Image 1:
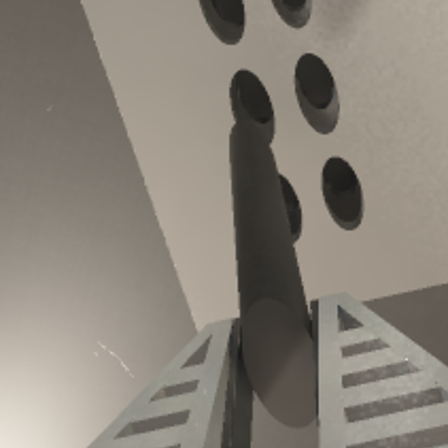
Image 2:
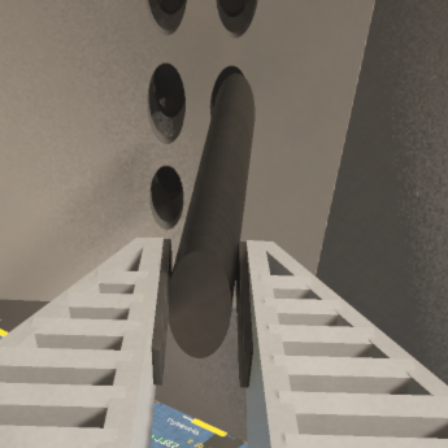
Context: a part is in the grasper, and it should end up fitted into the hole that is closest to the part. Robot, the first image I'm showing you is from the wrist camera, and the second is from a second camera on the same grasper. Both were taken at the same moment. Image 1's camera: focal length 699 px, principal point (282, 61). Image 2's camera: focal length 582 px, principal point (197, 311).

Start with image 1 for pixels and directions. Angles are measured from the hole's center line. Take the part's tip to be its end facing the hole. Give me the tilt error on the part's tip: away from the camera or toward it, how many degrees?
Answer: Away from the camera, 2°
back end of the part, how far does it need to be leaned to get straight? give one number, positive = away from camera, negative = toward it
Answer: +2°
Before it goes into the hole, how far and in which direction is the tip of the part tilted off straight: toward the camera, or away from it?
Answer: 2° away from the camera
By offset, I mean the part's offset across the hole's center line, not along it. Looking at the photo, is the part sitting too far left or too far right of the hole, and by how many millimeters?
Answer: Too far right, 1.6 mm
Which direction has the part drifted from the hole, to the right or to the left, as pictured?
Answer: It has drifted to the right.
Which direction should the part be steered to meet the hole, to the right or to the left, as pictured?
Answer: It should be steered to the left.
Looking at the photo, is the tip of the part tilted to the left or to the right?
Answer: To the left.
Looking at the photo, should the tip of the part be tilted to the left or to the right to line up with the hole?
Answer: To the right.
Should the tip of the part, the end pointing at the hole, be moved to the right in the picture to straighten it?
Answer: Yes
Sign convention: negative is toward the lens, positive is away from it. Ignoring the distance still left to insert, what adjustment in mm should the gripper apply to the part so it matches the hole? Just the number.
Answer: -5.5
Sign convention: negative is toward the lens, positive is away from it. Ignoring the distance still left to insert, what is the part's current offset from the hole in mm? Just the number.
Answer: 5.5
